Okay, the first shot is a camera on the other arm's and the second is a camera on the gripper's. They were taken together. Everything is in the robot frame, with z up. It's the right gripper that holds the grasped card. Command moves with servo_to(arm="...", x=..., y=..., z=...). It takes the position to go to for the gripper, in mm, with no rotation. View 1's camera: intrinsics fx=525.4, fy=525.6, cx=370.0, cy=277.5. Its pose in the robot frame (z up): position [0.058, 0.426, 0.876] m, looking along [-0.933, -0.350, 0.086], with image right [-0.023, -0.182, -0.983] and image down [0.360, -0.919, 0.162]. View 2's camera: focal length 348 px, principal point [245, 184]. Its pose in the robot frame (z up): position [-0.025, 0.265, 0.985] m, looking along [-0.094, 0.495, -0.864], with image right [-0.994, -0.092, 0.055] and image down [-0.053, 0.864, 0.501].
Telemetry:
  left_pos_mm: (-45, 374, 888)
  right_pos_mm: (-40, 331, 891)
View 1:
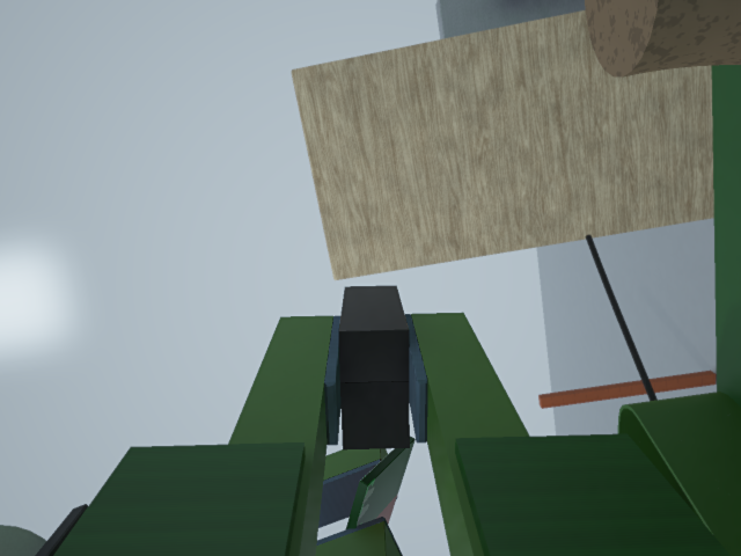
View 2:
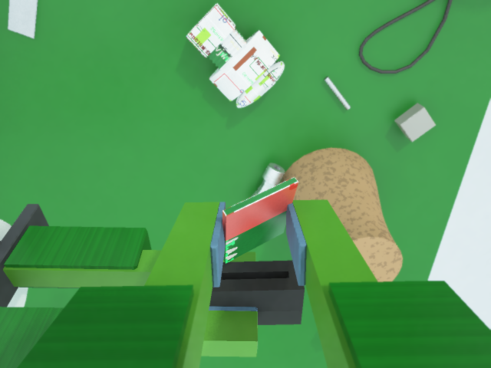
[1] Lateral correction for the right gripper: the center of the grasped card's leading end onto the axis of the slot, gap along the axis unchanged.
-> servo_to(arm="right", x=-40, y=332, z=894)
